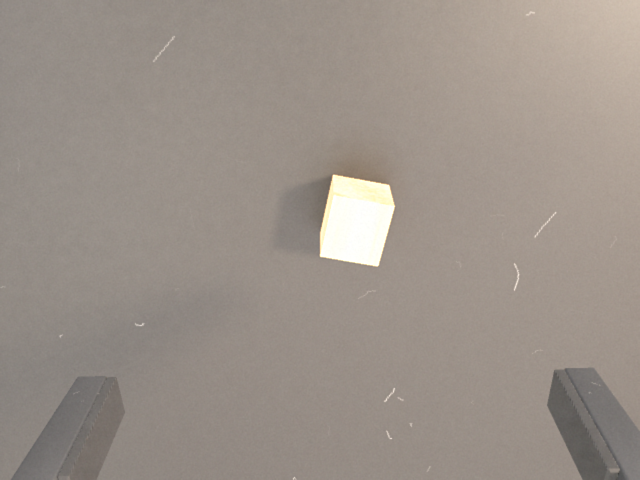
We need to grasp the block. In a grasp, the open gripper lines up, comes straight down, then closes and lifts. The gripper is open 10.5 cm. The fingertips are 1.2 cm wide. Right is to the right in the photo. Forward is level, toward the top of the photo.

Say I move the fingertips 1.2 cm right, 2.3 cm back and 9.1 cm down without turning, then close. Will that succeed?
No
